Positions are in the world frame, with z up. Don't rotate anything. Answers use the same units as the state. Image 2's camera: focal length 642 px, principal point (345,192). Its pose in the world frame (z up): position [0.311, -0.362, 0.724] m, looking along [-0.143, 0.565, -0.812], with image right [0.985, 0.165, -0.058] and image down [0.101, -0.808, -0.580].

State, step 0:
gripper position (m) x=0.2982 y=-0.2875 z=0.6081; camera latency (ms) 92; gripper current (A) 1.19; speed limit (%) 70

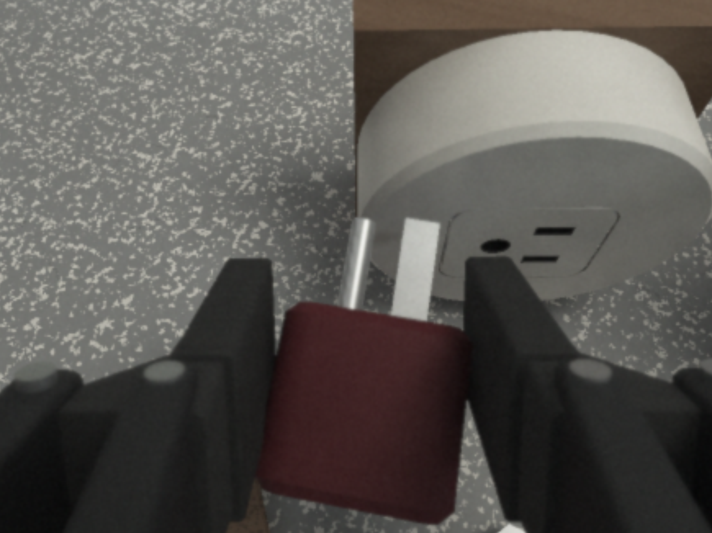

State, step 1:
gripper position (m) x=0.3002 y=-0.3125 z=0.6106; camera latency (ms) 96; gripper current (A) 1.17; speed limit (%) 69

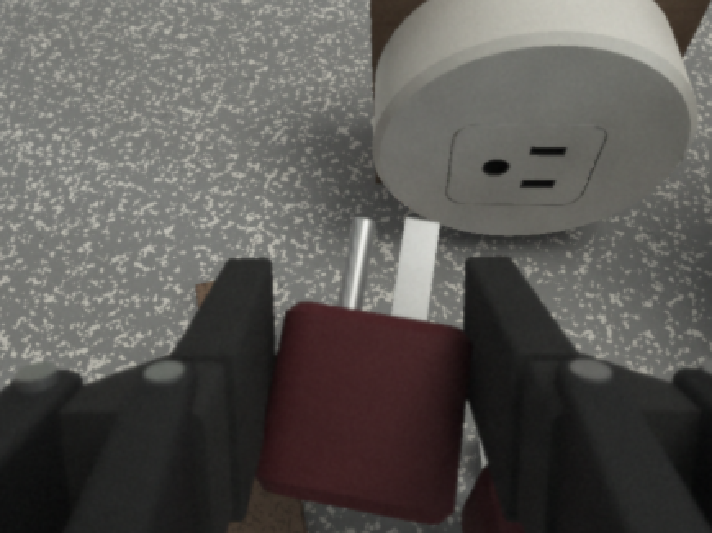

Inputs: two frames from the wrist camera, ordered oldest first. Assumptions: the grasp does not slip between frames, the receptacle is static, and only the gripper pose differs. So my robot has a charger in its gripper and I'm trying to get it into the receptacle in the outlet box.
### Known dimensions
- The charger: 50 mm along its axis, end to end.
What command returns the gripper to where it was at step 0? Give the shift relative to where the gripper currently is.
x=-0.0020 y=0.0250 z=-0.0025

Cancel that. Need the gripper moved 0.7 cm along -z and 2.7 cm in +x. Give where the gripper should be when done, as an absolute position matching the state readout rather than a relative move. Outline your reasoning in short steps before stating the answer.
Now at x=0.3002 y=-0.3125 z=0.6106
Move by x=0.0270 y=0.0000 z=-0.0070
x: 0.3002 + 0.0270 = 0.3272
y: -0.3125 + 0.0000 = -0.3125
z: 0.6106 - 0.0070 = 0.6036
Answer: x=0.3272 y=-0.3125 z=0.6036
